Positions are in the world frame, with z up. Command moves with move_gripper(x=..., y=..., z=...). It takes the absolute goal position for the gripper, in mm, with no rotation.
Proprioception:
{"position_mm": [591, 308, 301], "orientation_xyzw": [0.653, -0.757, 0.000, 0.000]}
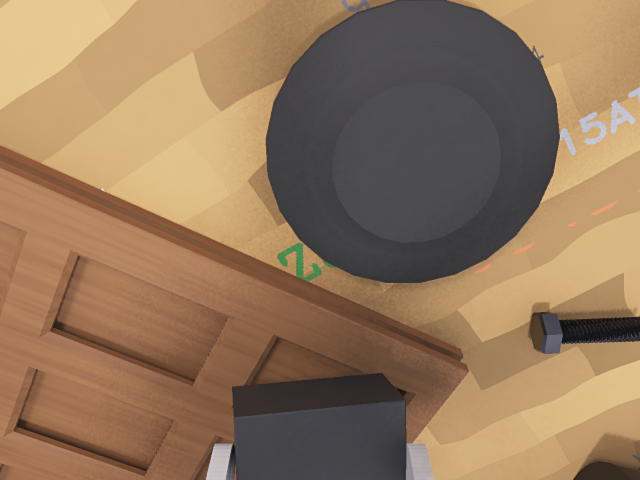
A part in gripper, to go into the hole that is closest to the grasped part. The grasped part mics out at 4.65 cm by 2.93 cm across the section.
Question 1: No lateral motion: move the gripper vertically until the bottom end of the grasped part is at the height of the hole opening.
move_gripper(x=591, y=308, z=290)
